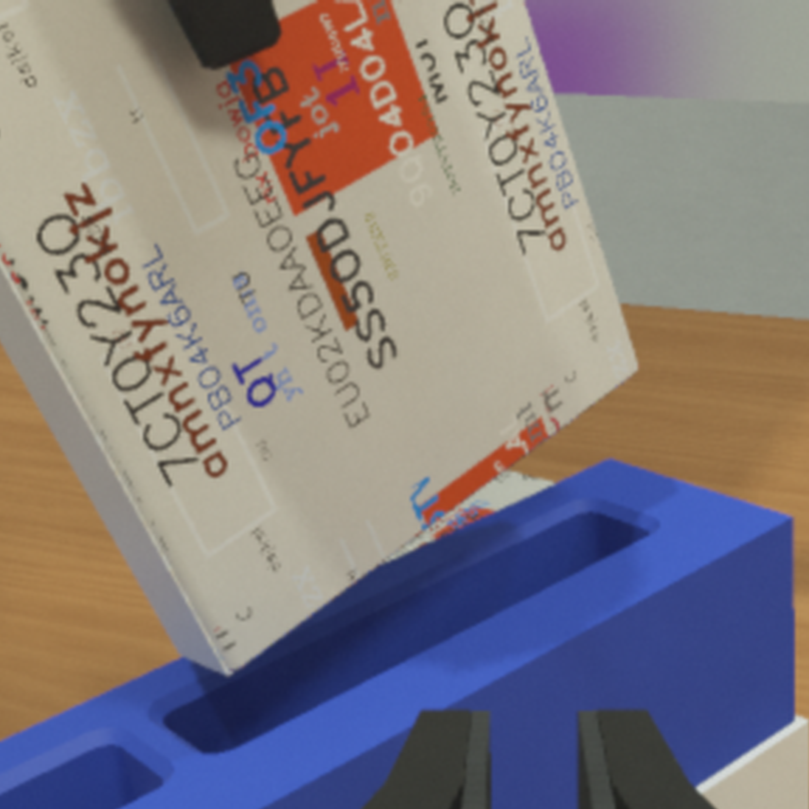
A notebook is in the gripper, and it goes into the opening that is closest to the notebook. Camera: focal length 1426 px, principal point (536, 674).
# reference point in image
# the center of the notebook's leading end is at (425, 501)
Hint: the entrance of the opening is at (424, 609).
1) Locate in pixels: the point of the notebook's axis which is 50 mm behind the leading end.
(282, 166)
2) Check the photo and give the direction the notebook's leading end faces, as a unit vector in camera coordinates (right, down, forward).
[0.32, 0.78, 0.53]
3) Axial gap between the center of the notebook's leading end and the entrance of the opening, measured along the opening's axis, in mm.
16.6 mm
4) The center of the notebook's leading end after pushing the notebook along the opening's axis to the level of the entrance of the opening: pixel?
(441, 602)
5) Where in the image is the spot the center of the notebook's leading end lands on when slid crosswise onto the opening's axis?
(408, 508)
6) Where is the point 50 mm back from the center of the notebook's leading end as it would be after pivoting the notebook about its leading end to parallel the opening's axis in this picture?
(369, 141)
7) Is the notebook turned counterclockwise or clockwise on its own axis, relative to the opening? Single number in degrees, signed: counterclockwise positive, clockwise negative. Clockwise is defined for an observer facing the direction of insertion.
1
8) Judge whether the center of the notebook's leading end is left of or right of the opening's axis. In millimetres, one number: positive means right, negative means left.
2.6
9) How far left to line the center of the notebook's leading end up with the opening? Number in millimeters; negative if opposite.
2.6
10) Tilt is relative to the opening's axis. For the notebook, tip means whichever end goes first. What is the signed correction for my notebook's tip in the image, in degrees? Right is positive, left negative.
-13°
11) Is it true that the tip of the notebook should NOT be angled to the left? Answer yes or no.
no
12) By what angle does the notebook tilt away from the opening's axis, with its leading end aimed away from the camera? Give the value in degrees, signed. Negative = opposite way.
1
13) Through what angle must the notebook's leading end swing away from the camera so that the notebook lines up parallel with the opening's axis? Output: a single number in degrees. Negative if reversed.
-1
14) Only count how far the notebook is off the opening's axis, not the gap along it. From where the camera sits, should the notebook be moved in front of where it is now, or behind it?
in front
